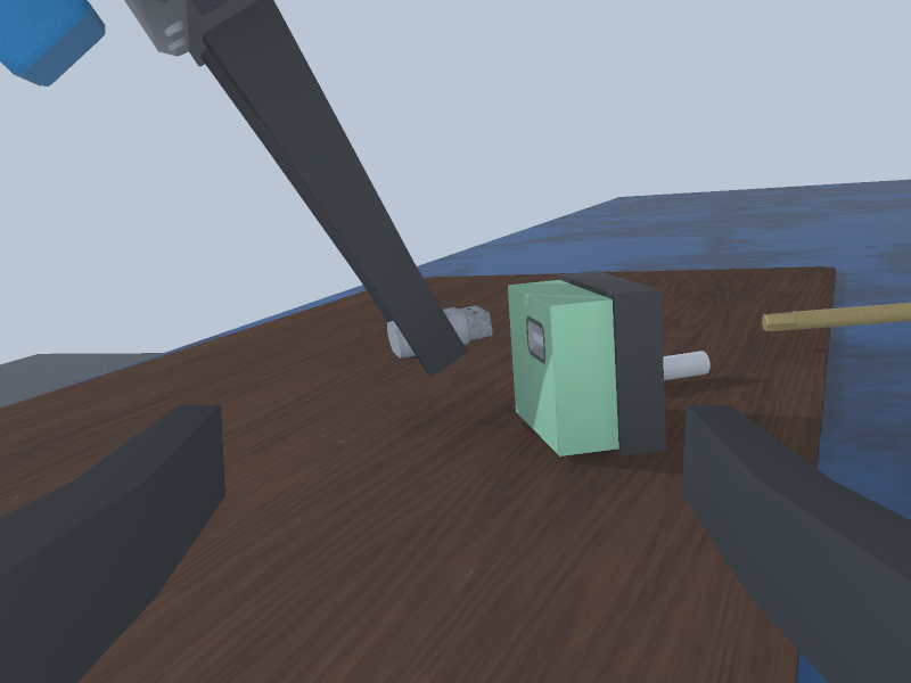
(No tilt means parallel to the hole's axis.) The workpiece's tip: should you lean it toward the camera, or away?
toward

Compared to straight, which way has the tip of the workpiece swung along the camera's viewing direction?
Away from the camera

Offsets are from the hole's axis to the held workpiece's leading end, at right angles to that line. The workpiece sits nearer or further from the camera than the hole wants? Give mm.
Further, 44.4 mm.

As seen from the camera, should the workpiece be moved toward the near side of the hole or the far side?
near

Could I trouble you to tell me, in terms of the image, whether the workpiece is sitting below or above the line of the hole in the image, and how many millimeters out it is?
Above, 6.6 mm

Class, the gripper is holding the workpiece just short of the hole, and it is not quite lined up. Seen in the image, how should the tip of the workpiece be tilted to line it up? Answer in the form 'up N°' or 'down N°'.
down 6°

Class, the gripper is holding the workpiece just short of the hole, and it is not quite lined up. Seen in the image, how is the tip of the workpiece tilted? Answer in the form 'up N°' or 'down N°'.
up 6°
